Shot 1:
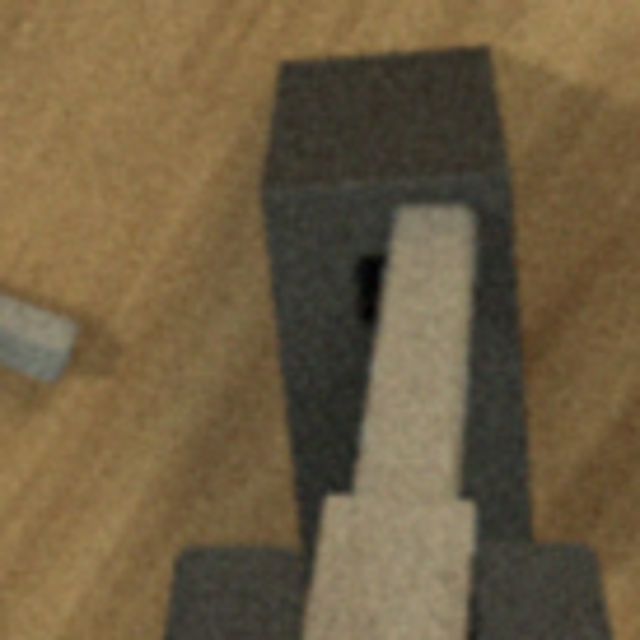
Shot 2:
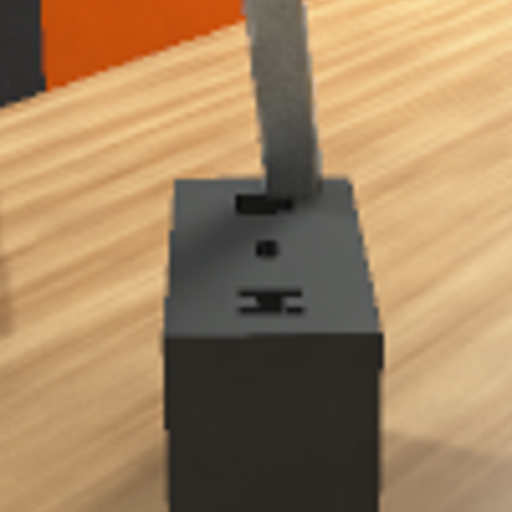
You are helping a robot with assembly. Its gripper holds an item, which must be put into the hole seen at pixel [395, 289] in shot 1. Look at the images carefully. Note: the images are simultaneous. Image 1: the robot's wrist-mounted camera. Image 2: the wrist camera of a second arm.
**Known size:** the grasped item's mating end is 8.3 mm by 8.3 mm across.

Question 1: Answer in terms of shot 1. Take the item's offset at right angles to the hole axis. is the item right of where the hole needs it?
yes

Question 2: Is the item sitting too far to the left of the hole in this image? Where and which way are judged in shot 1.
No

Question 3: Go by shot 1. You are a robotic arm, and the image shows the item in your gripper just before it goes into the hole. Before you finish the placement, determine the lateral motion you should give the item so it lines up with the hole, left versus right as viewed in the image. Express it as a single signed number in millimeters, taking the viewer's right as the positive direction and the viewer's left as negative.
-4.4 mm

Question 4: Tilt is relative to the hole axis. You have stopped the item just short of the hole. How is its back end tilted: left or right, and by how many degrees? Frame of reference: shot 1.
Left, 5.1°

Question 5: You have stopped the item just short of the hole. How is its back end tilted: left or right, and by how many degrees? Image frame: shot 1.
Left, 5.1°

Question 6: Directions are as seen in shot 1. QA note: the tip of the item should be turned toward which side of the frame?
Left

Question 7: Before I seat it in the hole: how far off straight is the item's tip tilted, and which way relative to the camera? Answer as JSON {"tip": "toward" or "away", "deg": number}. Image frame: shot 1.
{"tip": "toward", "deg": 5.6}

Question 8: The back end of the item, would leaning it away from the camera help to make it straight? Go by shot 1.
No

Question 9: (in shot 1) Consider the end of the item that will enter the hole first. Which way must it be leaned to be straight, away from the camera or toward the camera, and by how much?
Away from the camera, 5.6°

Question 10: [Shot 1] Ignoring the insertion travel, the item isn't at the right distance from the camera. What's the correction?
Move it farther from the camera.

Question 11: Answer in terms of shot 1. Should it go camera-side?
No.
